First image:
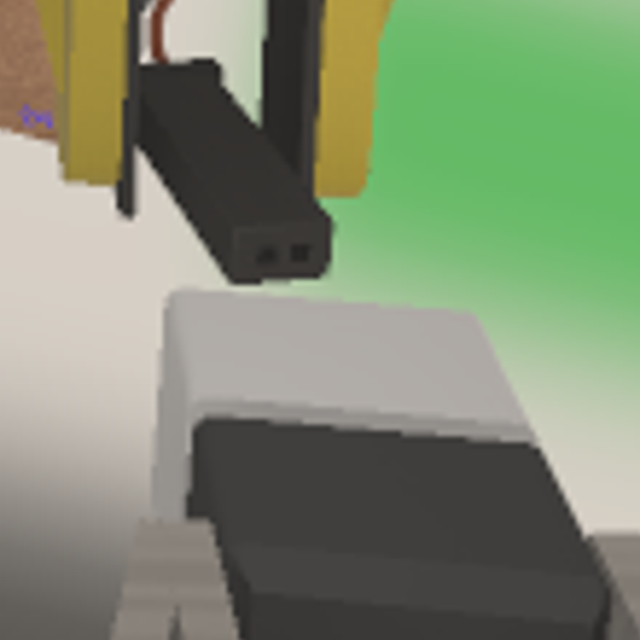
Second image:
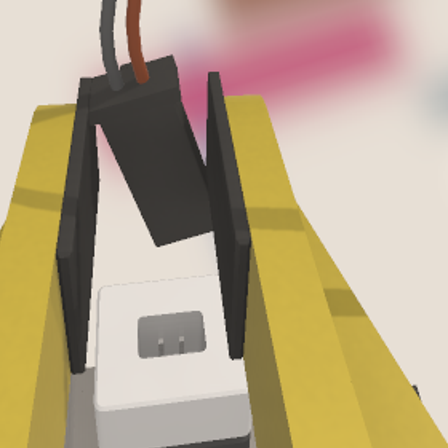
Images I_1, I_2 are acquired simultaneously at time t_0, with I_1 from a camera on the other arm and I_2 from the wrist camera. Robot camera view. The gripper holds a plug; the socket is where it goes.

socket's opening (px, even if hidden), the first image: (311, 409)
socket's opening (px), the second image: (171, 333)
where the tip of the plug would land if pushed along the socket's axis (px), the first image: (344, 438)
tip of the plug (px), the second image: (187, 222)
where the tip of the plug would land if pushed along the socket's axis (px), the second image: (186, 318)
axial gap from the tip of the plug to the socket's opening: 20.3 mm
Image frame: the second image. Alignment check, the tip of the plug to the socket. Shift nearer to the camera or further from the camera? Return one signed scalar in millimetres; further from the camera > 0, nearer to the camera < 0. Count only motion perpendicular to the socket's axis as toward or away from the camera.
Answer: -2.2
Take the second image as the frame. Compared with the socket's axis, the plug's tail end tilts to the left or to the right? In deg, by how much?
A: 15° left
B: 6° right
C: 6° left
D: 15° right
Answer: A
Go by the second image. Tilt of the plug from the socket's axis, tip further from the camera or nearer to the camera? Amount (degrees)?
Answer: further, 2°
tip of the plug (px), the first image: (283, 254)
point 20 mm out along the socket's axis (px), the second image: (170, 238)
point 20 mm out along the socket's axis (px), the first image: (255, 232)
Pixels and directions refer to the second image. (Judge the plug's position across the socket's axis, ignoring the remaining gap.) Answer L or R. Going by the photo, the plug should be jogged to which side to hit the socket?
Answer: L
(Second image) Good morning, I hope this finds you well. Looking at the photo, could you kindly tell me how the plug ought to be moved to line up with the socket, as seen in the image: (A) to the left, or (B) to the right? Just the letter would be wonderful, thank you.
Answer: A
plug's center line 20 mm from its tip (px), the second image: (142, 113)
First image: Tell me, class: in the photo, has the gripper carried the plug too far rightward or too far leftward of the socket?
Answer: It has carried it too far rightward.
